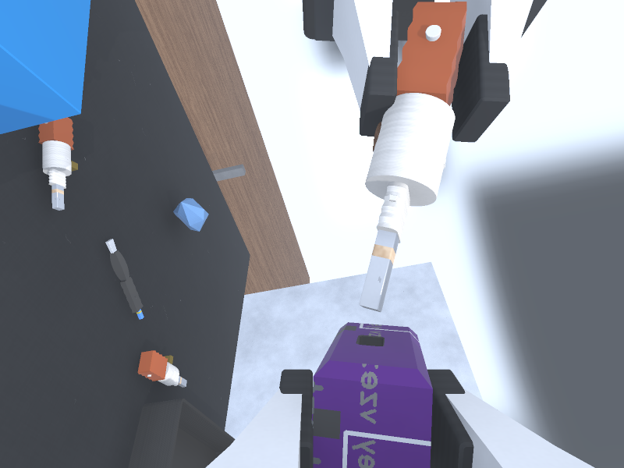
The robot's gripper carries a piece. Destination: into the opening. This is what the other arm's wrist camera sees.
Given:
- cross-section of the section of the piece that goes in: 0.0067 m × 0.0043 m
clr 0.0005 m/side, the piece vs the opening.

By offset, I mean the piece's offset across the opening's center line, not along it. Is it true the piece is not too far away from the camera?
No
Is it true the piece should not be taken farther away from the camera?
Yes
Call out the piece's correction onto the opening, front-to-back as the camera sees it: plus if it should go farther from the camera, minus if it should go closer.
-5 mm
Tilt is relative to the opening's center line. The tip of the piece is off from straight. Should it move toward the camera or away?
away
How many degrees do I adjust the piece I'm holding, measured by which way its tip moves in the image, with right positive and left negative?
12°
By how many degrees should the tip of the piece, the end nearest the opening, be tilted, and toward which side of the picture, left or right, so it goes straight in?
12° to the right
